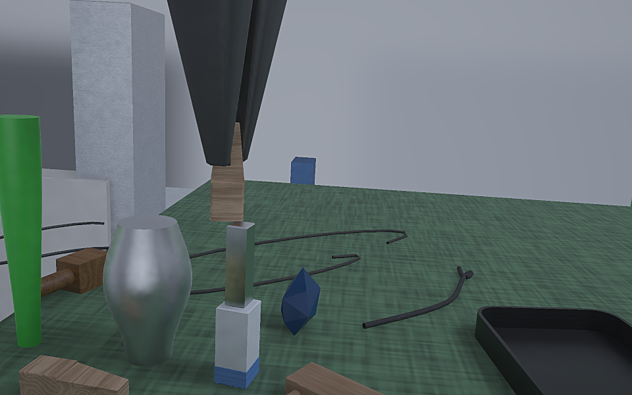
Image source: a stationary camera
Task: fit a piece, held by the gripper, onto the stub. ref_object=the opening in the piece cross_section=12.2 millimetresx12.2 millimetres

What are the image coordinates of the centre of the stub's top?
(241, 223)
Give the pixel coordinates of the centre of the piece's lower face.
(226, 216)
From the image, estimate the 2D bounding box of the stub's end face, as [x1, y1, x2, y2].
[228, 220, 253, 227]
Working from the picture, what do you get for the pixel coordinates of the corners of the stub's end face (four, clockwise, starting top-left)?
(228, 225), (236, 220), (253, 222), (246, 227)
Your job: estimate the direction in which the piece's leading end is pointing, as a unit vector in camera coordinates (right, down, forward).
[-0.07, 0.97, 0.25]
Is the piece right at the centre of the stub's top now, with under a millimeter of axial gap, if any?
Yes
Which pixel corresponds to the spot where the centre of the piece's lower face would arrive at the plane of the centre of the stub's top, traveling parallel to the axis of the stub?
(226, 217)
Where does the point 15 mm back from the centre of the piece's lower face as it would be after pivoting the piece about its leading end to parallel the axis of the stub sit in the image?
(226, 189)
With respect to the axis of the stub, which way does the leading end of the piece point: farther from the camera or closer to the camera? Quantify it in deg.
2 degrees farther
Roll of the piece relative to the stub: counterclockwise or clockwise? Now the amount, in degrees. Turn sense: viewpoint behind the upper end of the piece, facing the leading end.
26 degrees counterclockwise
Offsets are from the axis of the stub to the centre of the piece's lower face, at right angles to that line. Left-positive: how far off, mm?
7.8 mm
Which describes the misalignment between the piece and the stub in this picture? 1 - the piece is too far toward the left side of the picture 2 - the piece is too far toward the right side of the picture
1
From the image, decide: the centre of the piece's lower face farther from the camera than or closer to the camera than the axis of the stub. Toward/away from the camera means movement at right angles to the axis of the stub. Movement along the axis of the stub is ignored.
Farther
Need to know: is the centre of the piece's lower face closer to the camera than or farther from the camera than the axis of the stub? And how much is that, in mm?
11.9 mm farther
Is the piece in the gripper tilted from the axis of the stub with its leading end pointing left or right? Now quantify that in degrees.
1 degree left
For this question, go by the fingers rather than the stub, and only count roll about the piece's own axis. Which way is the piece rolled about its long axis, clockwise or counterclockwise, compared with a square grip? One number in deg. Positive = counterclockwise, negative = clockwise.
26
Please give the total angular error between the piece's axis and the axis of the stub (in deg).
2
